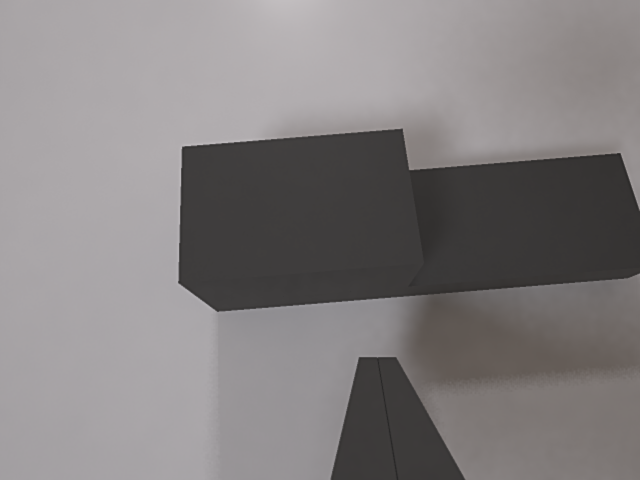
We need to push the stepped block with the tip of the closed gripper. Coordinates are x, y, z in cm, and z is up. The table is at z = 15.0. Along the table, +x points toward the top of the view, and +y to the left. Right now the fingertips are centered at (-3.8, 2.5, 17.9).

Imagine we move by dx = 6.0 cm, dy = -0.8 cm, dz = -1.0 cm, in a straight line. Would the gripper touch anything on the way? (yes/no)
yes

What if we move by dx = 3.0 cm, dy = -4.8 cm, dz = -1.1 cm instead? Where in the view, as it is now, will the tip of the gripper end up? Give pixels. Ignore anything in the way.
(542, 269)
